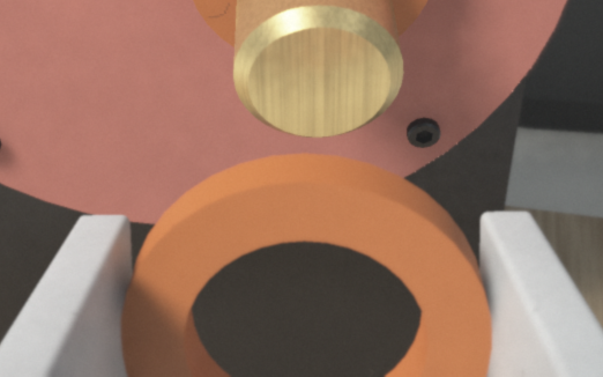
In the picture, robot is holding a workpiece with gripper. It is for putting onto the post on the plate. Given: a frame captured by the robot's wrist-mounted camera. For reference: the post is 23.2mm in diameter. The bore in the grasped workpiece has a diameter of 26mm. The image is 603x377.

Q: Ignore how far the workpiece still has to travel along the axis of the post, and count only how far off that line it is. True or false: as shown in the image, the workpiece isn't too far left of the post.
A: False
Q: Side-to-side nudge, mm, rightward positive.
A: 2.9 mm
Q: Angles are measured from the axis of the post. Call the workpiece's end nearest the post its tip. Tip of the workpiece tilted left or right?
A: Right
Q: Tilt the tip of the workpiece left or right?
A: Left
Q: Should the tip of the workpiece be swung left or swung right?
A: It should be swung left.
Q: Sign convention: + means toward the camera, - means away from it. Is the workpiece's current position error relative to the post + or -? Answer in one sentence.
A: The error is -.
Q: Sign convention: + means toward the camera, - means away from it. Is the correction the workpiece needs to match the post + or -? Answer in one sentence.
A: The correction is +.
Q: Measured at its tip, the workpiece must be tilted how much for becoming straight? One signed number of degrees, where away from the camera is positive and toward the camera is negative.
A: -16°
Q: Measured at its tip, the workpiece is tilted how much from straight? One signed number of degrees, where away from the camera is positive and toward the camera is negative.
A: +16°
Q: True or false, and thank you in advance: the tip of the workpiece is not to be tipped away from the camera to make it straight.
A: True
